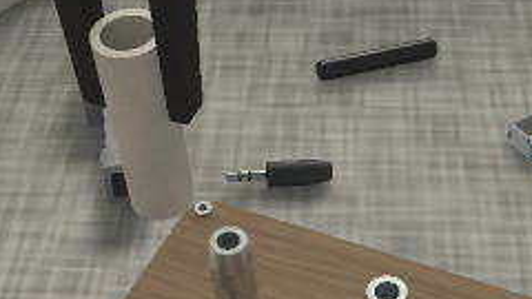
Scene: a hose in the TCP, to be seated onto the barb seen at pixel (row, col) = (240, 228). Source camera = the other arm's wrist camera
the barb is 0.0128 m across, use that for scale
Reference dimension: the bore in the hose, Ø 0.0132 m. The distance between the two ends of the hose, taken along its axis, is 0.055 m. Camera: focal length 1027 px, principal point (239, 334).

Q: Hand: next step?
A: Move the hose 14.9 mm to the right and 20.1 mm nearer to the camera. Then guide it straight on.
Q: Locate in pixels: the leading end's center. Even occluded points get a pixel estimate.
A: (163, 196)
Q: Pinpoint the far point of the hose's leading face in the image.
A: (159, 174)
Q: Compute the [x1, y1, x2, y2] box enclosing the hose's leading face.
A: [131, 173, 195, 221]
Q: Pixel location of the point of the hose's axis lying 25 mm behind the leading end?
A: (148, 128)
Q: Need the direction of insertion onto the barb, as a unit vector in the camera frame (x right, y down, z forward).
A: [0.09, 0.59, 0.80]
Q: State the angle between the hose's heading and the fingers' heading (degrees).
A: 3
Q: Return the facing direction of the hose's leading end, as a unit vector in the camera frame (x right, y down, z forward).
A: [0.09, 0.59, 0.80]
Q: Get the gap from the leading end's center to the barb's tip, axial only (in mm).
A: 0.1
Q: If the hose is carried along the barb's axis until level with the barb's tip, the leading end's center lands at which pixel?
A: (163, 197)
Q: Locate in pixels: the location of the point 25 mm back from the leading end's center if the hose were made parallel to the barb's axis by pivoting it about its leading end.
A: (148, 128)
